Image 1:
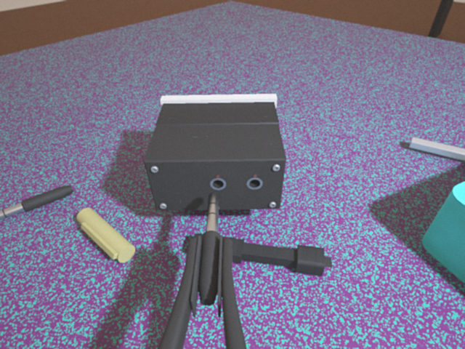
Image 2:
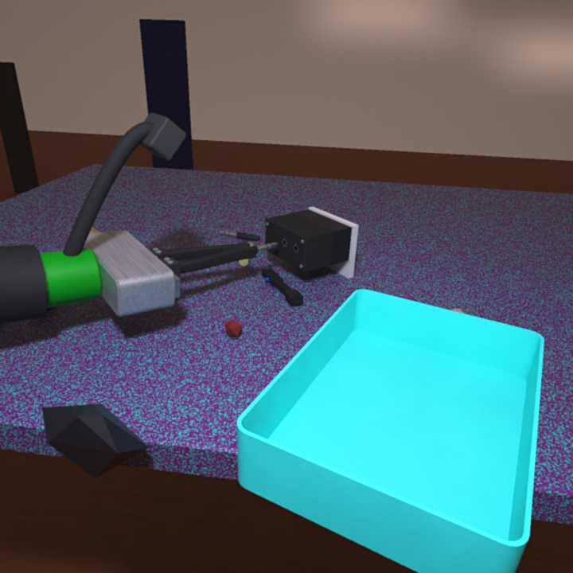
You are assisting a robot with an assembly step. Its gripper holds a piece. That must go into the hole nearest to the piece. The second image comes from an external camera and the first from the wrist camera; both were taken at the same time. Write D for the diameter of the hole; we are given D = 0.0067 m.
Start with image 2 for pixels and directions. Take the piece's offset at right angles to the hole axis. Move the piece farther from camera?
No

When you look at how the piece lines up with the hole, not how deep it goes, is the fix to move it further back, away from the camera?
No

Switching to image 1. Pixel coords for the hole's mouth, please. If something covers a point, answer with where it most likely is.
(218, 184)

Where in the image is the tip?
(214, 195)

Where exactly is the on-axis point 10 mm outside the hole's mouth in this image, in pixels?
(217, 195)

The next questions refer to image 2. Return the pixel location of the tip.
(277, 244)

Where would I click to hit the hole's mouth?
(284, 242)

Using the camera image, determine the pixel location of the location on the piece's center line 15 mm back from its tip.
(267, 246)

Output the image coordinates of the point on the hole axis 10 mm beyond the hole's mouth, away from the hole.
(277, 244)

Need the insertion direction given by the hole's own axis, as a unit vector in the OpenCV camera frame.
[0.81, -0.24, 0.54]

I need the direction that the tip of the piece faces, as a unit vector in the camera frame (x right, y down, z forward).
[0.81, -0.24, 0.54]

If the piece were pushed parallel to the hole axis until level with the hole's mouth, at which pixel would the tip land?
(283, 242)

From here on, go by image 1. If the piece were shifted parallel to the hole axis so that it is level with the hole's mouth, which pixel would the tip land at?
(214, 185)
